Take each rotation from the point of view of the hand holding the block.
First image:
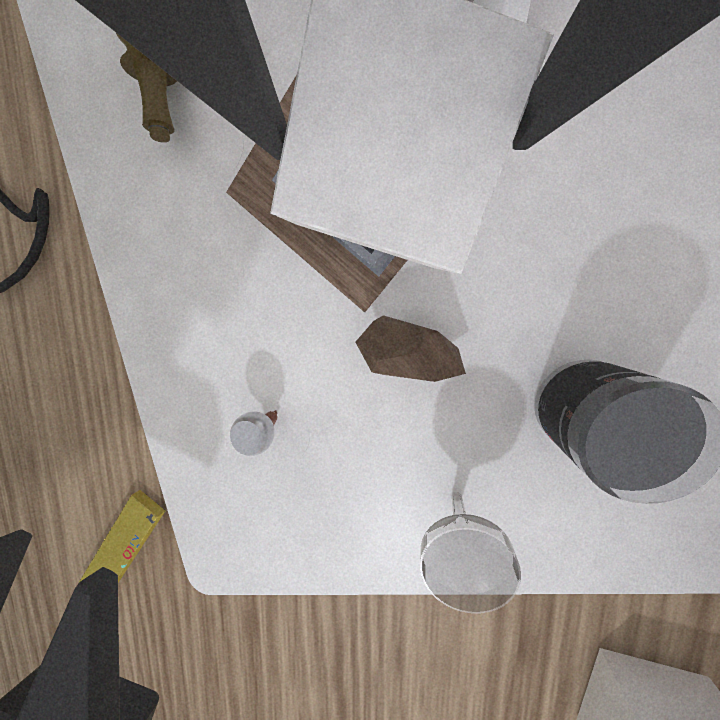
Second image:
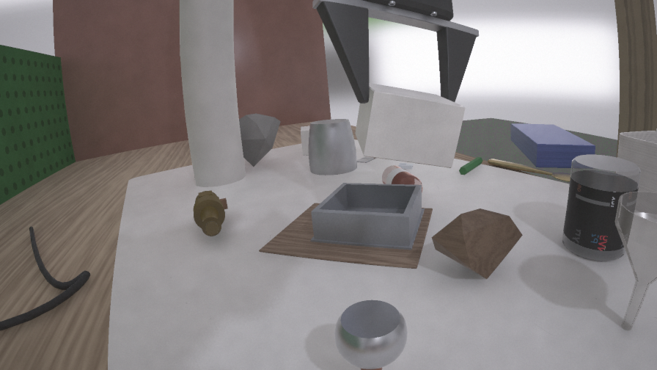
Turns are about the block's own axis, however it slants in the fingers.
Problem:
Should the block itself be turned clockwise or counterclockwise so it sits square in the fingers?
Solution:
counterclockwise

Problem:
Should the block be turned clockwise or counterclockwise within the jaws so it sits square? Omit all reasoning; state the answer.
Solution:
counterclockwise
